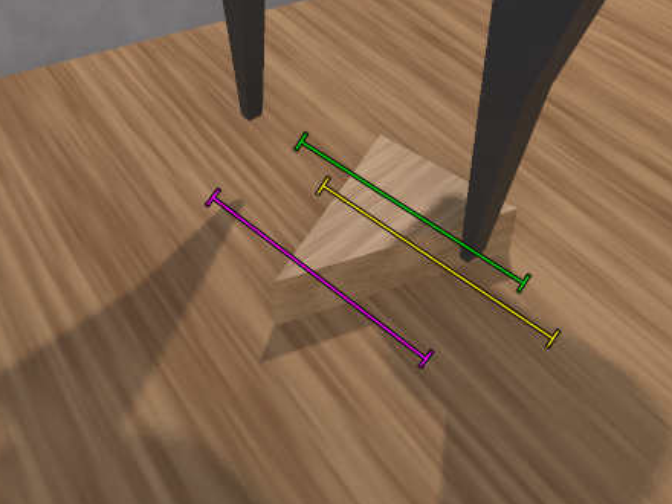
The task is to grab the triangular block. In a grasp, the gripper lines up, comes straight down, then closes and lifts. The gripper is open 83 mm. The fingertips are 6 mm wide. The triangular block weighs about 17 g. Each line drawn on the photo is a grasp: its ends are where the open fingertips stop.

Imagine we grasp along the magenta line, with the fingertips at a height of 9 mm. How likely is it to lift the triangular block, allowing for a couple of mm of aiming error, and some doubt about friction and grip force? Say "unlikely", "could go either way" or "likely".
likely
